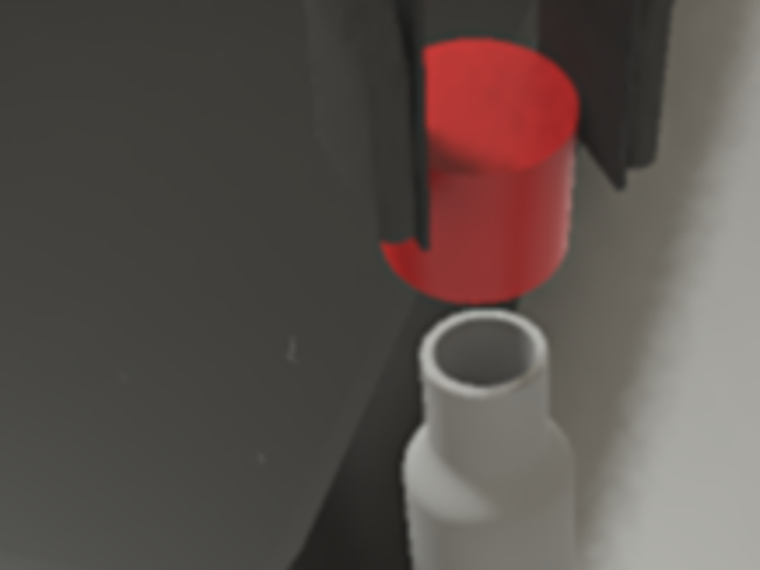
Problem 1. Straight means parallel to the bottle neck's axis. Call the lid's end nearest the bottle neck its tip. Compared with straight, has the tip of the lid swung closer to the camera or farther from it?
farther

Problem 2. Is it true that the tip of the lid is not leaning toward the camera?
Yes

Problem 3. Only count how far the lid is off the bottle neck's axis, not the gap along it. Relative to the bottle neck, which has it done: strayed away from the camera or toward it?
toward

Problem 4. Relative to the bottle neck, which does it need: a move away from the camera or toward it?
away

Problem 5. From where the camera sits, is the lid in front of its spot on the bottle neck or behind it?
in front

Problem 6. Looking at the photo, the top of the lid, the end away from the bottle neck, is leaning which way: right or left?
right

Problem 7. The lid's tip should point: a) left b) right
b

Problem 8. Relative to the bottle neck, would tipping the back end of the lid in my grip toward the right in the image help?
No
